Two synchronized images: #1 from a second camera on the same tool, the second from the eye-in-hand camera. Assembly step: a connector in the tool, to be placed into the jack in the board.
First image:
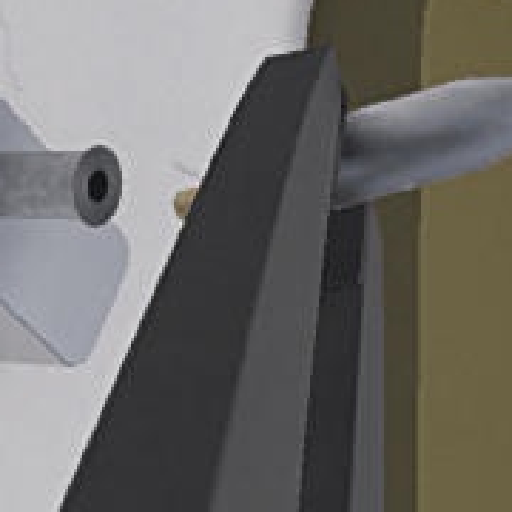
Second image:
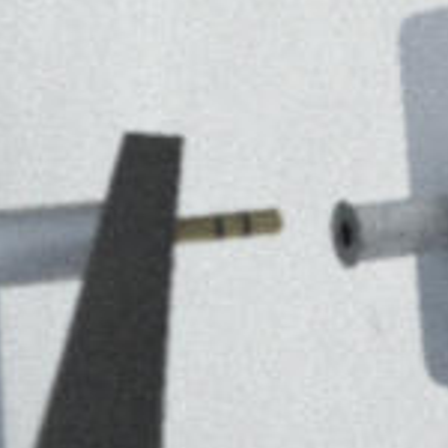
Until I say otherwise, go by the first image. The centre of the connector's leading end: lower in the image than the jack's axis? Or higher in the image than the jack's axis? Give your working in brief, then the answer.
Leading end at [177, 208], jack at [97, 185]
Gap along the axis ≈ 9.4 mm
Pushed straight in, it lands at [107, 206]
Its miss has a component of 20.4 px down in the image
Scale that way ≈ 8.98 px/mm
Offset = 20.4 / 8.98 = 2.3 mm
=> Lower
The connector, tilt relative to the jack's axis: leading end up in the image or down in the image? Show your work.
Leading end at [177, 208]
30 mm back along its center line: [429, 136]
If it were straight, that would be at [420, 213]
The difference has a component of 78.7 px up in the image
At about 9.5 px/mm, that's 78.7 / 9.5 = 8.3 mm
Its rear end leans asin(8.3 / 30) = 16° that way, so its leading end points down in the image
=> Down
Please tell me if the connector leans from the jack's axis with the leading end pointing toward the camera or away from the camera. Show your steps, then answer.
If it were straight, the connector would be seen about 56° from end-on
It's seen about 66° from end-on
Its rear end leans 66 - 56 = 10° away from the camera, so its leading end points toward the camera
=> Toward
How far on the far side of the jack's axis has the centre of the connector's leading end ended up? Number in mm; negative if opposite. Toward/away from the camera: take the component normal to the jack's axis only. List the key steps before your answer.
The first image: leading end at [177, 208], jack at [97, 185]
The second image: leading end at [282, 220], jack at [346, 234]
Let g be the gap along the axis, d the offset away from the first image's camera, and s the offset downward in the first image
s ≈ 2.3 mm
In the first image it looks 8.7 mm out along the axis: 0.8 g + 0.6 d = 8.7
In the second image it looks -2.8 mm across the axis (down is positive): -0.9 d - 0.43 s = -2.8
Solving: g = 9.4 mm, d = 2.0 mm
=> 2.0
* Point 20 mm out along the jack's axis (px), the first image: [251, 188]
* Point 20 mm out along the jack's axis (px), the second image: [204, 252]
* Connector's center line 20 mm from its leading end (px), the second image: [125, 236]
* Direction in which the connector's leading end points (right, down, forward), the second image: [0.99, -0.08, 0.14]
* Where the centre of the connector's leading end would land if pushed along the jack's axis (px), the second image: [347, 212]
